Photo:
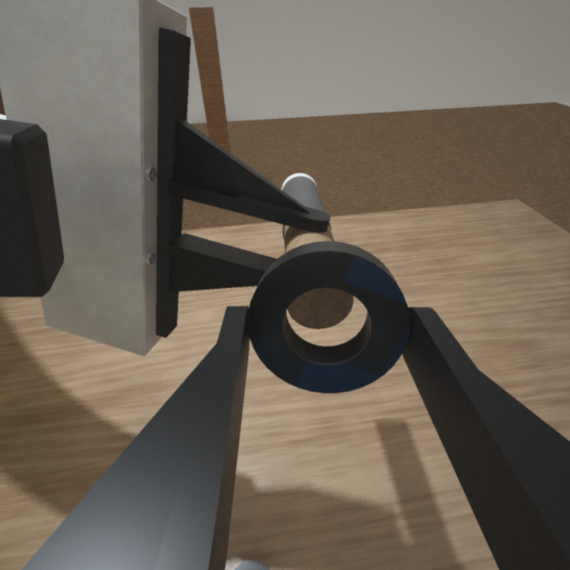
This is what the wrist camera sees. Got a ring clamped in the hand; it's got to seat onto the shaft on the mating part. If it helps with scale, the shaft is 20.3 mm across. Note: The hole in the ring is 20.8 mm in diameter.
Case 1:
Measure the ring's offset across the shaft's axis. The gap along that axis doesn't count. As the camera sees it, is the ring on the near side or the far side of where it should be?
the near side
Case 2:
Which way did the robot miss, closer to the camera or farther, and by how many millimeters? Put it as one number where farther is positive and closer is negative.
-5.6 mm
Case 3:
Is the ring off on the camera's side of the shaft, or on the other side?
the camera's side
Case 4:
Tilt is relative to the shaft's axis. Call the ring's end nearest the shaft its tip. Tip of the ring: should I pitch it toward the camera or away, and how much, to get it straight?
Toward, 10.8°
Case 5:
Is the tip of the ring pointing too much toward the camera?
No
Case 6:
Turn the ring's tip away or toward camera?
toward
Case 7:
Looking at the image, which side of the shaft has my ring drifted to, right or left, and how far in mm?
Right, 1.2 mm
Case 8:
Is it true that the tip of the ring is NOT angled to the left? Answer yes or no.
yes
